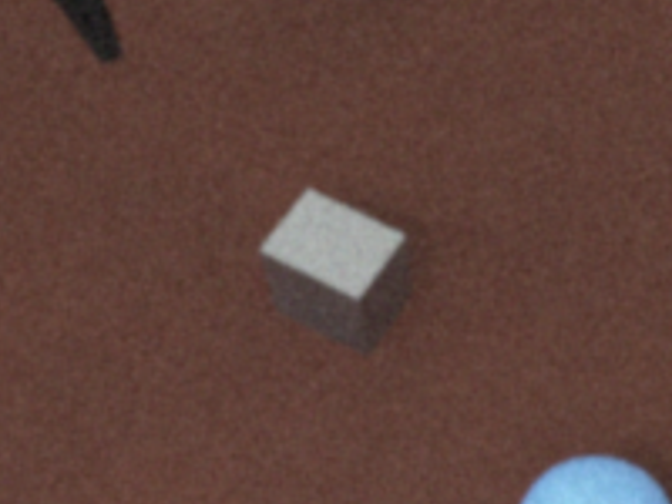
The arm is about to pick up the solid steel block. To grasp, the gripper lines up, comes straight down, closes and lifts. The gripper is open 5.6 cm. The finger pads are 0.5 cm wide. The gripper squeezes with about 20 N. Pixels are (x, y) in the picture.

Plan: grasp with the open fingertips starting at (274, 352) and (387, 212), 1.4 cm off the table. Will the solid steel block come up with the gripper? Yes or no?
Yes
